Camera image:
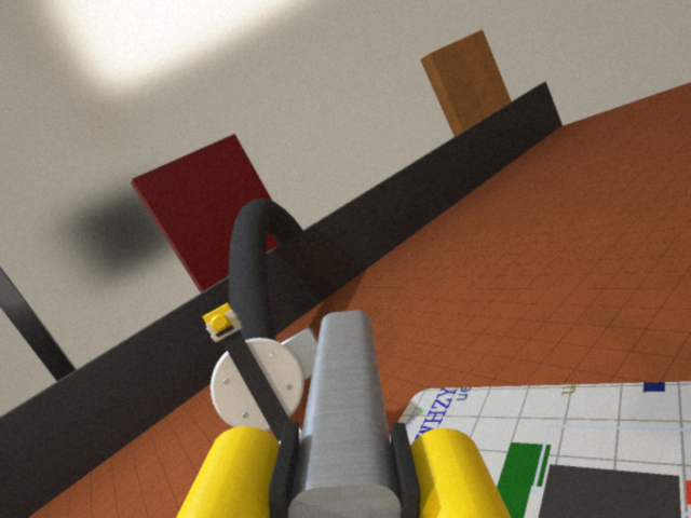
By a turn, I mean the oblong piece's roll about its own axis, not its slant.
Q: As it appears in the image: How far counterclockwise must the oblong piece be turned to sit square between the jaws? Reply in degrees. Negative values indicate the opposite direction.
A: -6

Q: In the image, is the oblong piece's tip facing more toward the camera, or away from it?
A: Away

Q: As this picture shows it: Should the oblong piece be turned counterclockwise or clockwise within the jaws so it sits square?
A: Clockwise
